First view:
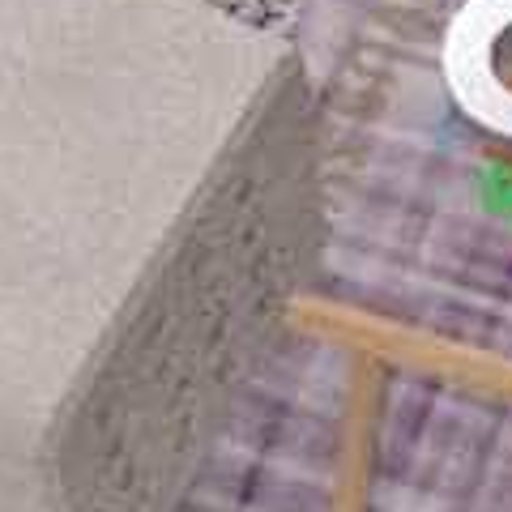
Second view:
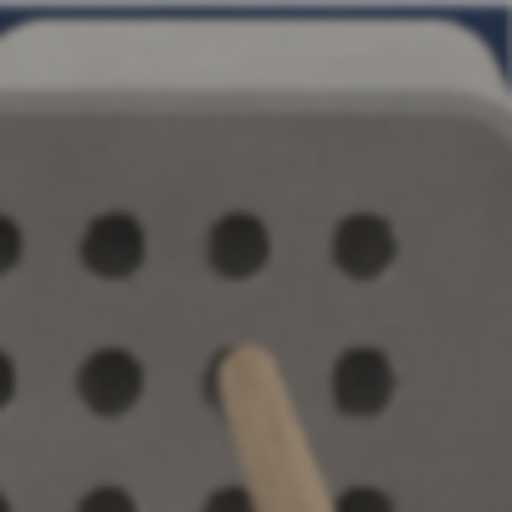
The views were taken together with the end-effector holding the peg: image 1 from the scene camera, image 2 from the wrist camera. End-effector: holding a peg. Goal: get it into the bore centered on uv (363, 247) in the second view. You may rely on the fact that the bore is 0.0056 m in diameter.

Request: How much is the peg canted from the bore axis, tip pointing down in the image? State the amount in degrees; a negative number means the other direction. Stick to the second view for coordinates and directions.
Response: 0.7
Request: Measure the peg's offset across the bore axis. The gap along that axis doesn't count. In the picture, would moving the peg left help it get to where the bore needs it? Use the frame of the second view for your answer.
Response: No
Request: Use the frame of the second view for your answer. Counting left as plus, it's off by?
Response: 9 mm
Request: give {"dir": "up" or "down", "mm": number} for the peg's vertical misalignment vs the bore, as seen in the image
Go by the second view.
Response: {"dir": "down", "mm": 8}
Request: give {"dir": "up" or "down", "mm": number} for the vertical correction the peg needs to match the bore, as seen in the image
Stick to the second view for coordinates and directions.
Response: {"dir": "up", "mm": 8}
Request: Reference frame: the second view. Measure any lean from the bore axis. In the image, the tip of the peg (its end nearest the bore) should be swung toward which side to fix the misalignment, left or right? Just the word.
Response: right
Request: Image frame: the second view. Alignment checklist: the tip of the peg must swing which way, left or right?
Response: right
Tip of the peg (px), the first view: [291, 309]
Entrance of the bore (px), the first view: [251, 184]
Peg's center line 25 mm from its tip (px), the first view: [488, 373]
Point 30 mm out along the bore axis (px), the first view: [473, 293]
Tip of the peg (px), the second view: [247, 377]
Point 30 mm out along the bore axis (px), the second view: [362, 340]
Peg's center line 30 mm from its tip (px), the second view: [289, 500]
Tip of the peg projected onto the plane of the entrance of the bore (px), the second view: [254, 343]
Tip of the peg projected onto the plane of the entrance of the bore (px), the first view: [217, 272]
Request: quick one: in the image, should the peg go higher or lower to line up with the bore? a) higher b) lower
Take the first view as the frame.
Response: a
